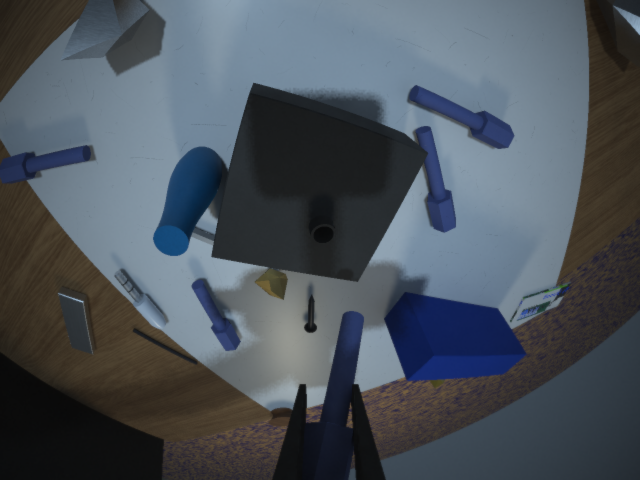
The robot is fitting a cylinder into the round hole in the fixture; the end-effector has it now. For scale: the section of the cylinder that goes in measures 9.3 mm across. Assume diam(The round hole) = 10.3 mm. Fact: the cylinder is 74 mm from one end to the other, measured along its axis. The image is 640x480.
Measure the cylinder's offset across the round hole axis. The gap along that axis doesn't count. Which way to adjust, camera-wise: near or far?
Near.
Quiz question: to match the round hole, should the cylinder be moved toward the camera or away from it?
Toward it
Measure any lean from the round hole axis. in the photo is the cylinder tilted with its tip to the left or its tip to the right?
right
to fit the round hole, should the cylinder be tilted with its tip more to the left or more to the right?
left
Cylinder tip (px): (353, 317)
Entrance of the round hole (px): (323, 234)
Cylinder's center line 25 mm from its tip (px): (343, 370)
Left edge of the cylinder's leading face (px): (342, 317)
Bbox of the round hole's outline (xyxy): [313, 226, 333, 243]
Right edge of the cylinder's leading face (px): (364, 317)
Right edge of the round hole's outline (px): (333, 232)
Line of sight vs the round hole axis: 37°
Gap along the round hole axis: 44 mm
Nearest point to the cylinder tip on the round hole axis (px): (341, 301)
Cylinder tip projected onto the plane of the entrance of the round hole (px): (333, 251)
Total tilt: 21°
